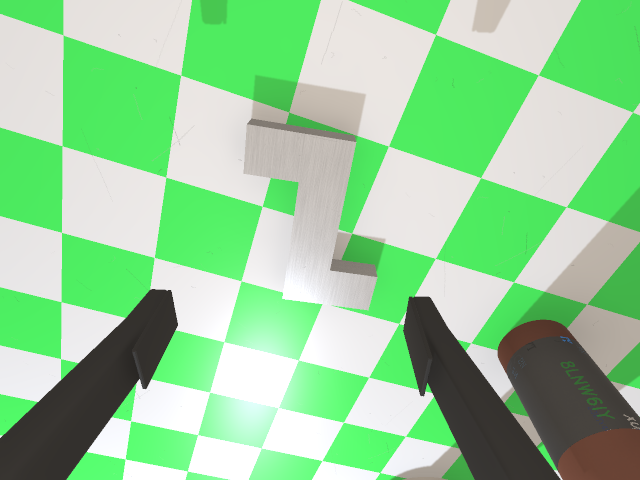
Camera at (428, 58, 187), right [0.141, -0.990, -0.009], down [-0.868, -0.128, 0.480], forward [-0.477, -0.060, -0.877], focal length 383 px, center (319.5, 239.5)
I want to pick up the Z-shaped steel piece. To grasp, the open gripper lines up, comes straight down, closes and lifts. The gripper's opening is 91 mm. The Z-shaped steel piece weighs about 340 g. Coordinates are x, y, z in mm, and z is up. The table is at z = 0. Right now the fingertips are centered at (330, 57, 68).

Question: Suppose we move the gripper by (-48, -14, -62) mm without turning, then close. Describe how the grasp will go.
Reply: It slips out as the fingers close.
